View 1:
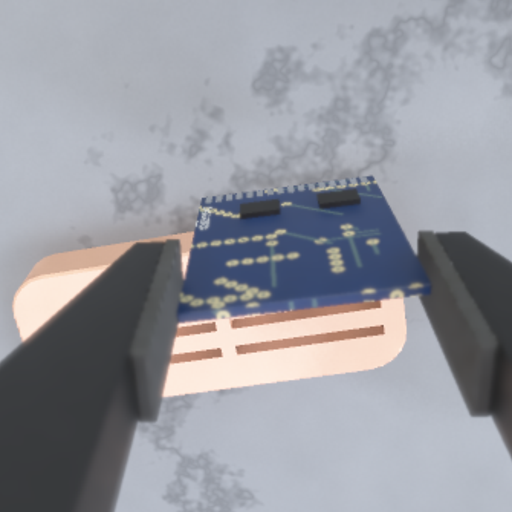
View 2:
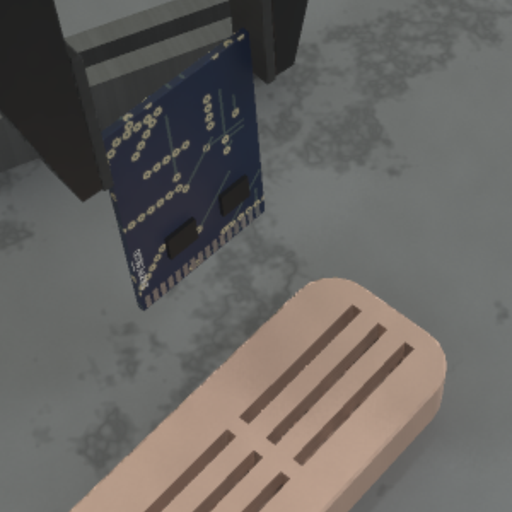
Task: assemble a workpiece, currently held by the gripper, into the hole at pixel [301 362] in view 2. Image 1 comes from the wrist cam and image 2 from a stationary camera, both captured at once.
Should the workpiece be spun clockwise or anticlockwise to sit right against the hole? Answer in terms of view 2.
anticlockwise
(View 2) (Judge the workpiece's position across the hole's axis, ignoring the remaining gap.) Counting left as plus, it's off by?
17 mm
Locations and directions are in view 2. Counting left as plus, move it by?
-17 mm
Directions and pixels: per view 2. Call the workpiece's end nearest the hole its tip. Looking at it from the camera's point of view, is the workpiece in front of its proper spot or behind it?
behind
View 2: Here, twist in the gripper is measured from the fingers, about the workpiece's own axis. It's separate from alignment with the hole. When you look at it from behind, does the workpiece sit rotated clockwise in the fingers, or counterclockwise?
counterclockwise
